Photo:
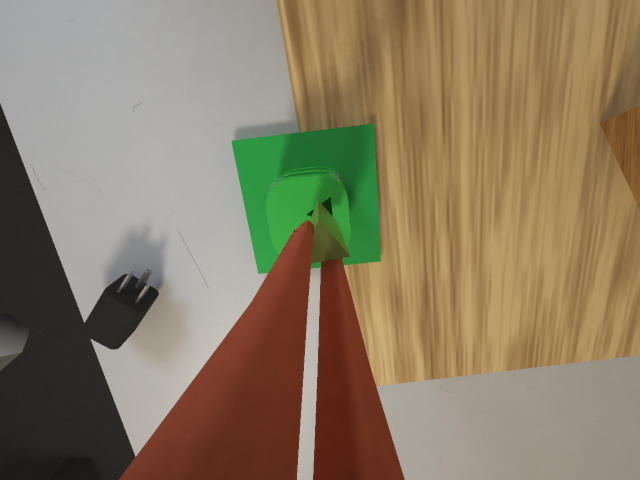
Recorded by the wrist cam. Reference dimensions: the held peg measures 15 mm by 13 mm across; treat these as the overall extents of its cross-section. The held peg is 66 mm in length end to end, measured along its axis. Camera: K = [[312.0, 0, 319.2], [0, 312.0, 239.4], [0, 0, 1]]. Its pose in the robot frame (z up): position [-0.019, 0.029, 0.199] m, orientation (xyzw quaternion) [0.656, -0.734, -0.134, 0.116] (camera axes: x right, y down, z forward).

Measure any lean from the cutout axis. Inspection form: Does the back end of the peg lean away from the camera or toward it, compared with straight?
The back end leans 8° toward the camera.

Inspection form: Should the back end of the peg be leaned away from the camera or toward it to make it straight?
The back end should be leaned 8° away from the camera.

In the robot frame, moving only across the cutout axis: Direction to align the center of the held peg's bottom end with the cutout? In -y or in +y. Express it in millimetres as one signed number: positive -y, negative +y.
1.5

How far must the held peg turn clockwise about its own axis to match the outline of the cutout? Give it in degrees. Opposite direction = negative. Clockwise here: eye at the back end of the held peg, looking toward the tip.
34

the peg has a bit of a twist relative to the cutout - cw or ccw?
ccw

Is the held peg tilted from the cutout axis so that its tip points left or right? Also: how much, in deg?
left, 1°

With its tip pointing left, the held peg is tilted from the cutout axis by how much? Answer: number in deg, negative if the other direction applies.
1

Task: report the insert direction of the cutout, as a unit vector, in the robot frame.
[0.00, 0.00, -1.00]

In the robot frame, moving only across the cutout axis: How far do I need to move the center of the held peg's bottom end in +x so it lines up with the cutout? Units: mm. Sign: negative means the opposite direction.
0.0

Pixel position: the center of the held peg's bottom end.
(320, 215)

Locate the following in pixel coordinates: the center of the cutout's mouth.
(323, 212)

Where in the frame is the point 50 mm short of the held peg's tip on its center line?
(322, 236)

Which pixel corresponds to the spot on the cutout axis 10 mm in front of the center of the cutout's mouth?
(323, 218)

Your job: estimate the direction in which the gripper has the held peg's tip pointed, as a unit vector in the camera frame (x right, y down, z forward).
[-0.01, -0.22, 0.98]

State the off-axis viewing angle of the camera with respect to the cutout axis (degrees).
15°

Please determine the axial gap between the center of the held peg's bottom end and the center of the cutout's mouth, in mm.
5.7 mm

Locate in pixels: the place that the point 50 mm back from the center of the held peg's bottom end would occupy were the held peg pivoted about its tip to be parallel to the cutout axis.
(320, 254)

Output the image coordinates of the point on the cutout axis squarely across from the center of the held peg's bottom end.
(323, 215)

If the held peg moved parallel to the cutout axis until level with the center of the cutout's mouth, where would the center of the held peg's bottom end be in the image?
(320, 212)

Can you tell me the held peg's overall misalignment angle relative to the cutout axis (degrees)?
8°
